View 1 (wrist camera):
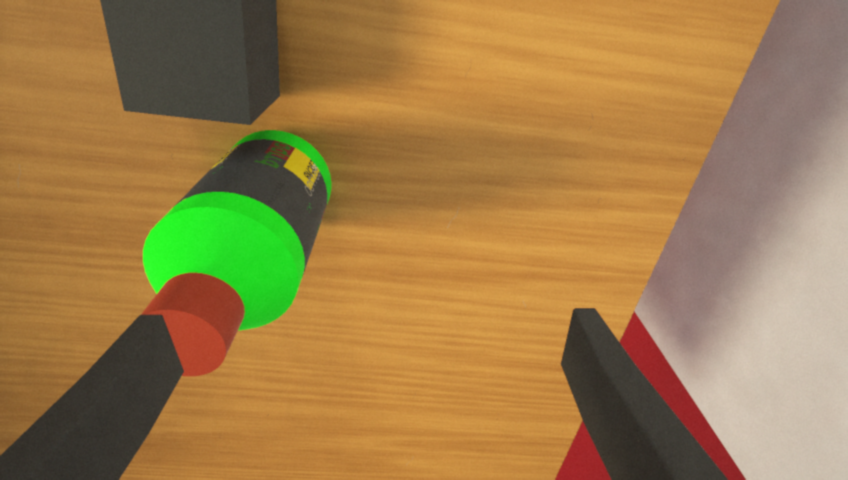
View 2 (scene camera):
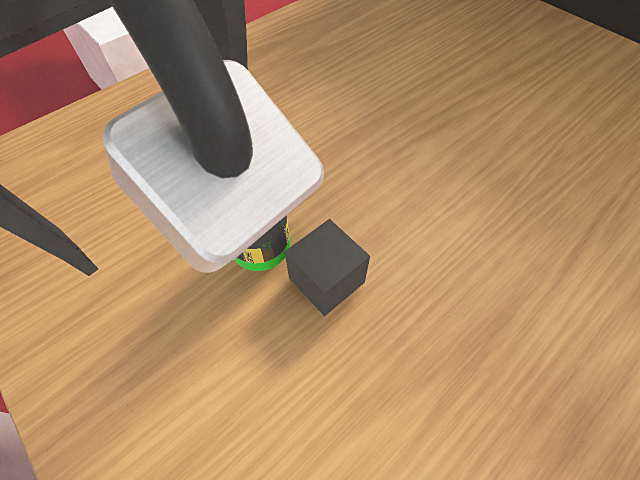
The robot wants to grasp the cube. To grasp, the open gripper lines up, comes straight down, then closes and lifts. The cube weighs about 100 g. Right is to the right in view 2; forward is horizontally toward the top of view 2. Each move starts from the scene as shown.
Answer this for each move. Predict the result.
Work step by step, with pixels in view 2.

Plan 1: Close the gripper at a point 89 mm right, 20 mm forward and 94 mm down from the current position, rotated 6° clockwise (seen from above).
Open fingertips: (276, 291) and (369, 217)
Their height above the table: 51 mm
Way in: clear.
Between the pads: nothing. They close 2 mm short of it.
Answer: The fingers miss it, and close on air.

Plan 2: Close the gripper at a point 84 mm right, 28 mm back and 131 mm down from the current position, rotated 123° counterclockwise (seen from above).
Open fingertips: (258, 317) and (380, 335)
Their height above the table: 13 mm
Way in: clear.
Between the pads: nothing. They close 4 mm to the side of it.
Answer: The fingers miss it, and close on air.
